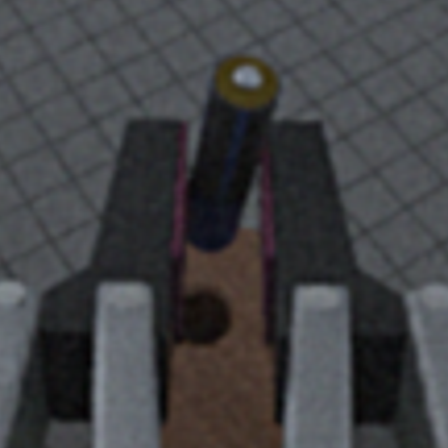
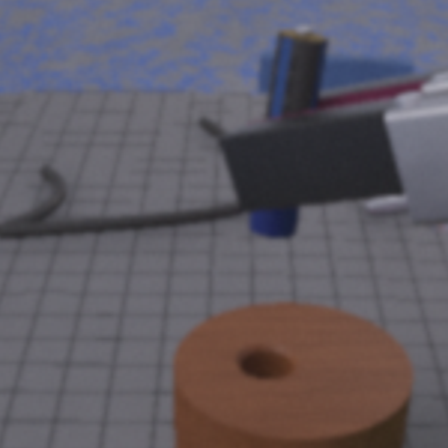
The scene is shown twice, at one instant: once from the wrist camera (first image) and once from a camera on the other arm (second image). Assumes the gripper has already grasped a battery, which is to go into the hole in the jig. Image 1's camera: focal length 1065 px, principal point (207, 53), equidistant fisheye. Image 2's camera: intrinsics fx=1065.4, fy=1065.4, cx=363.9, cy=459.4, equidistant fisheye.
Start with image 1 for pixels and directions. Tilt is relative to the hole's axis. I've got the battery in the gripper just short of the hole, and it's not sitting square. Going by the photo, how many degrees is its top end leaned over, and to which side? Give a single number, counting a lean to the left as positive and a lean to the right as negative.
-7.6°
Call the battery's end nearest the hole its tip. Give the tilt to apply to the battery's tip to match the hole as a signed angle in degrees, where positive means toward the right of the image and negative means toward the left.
+7.6°
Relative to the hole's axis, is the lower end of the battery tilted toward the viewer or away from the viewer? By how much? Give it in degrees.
1.6° away
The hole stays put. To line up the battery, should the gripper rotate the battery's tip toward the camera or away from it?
Rotate the tip 1.6° toward the camera.
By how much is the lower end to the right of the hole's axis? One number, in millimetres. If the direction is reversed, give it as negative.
+1.6
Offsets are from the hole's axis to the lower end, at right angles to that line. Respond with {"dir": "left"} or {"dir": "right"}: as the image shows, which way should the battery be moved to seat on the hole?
{"dir": "left"}
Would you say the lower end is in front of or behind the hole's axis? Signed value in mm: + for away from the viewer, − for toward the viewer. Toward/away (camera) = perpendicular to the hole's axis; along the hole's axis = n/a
+1.2
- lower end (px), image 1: (208, 228)
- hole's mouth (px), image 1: (202, 316)
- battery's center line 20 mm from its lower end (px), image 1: (224, 169)
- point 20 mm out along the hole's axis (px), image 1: (200, 269)
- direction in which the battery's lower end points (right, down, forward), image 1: [-0.13, 0.62, 0.77]
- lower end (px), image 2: (272, 231)
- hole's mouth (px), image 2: (267, 361)
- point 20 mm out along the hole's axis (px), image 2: (270, 286)
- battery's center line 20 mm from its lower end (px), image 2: (285, 144)
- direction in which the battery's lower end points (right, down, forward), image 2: [-0.17, 0.83, 0.54]
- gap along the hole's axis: 32.9 mm
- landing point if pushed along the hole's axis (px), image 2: (266, 356)
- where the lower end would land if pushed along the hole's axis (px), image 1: (209, 310)
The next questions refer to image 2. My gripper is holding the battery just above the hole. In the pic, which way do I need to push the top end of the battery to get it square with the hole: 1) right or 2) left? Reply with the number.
2
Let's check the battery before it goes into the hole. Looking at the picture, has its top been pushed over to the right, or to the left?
Right
